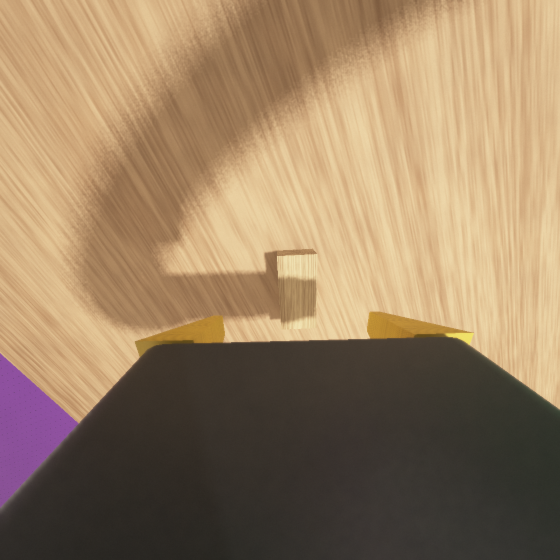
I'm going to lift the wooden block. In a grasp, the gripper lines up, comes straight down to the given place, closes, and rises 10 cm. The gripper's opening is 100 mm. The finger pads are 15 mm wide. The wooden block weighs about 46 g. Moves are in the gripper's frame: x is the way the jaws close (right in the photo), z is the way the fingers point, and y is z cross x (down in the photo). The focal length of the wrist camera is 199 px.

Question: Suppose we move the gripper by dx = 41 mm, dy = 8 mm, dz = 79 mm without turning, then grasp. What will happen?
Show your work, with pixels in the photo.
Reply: Open fingertips: [281, 289] and [374, 287]
Their height above the table: 7 mm
Way in: a finger hits the wooden block at [282, 302].
Answer: A finger hits the wooden block on the way in.
